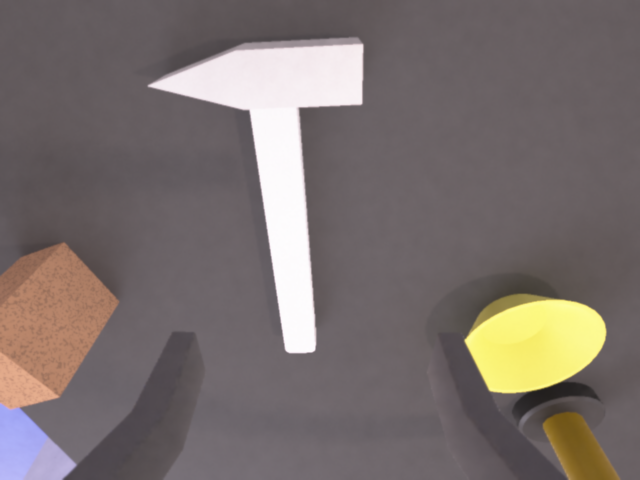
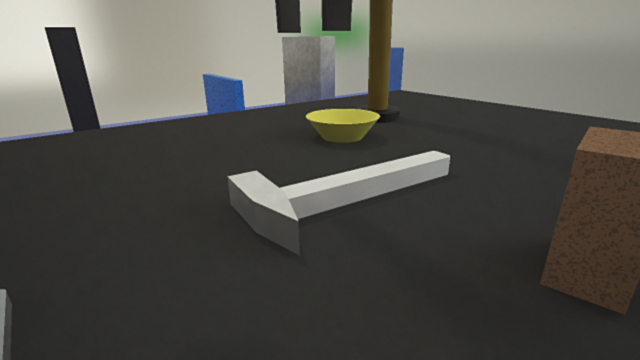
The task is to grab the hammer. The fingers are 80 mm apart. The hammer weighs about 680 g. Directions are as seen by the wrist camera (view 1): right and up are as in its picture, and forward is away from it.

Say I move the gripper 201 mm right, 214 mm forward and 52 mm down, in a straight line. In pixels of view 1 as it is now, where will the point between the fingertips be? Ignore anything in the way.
[536, 338]

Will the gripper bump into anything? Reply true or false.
true
